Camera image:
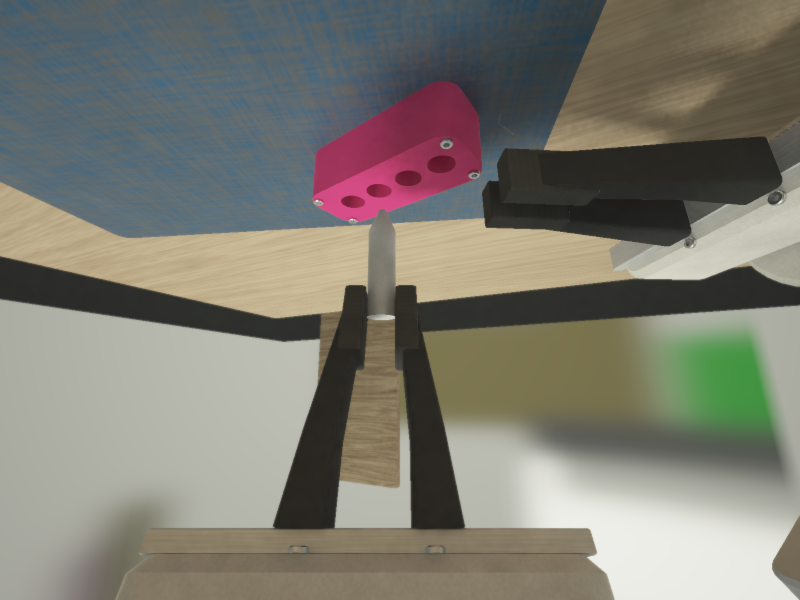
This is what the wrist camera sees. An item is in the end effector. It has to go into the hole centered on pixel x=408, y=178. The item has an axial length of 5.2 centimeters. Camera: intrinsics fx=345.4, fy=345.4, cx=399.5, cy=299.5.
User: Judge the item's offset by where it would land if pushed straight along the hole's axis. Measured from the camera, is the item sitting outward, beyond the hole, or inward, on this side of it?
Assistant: Inward

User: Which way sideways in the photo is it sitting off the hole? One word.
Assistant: left
